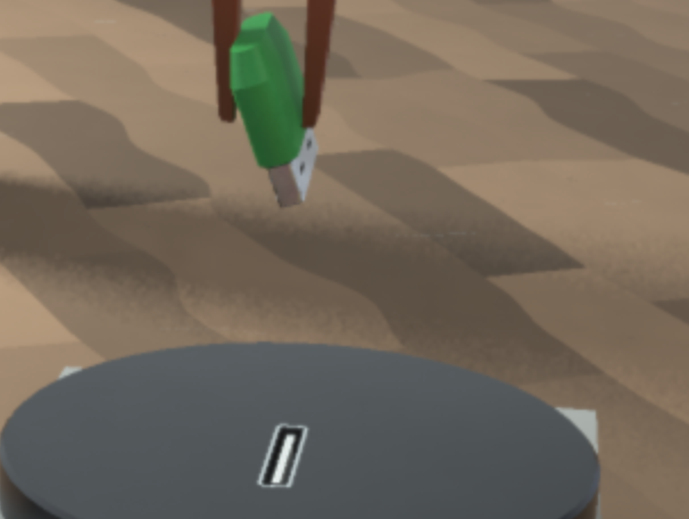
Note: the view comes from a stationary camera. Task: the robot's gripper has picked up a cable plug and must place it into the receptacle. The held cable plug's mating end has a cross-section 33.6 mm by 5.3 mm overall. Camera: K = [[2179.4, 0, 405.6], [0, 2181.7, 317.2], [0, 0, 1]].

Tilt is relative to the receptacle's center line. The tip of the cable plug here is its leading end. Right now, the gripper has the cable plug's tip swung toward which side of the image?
Right

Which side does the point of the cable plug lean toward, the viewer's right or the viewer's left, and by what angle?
The viewer's right, 20.4°

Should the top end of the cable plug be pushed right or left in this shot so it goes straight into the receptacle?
Right.

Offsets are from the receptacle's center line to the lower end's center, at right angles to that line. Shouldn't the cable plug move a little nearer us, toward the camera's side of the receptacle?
Yes

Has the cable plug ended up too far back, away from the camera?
Yes

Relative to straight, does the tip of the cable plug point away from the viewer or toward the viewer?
away
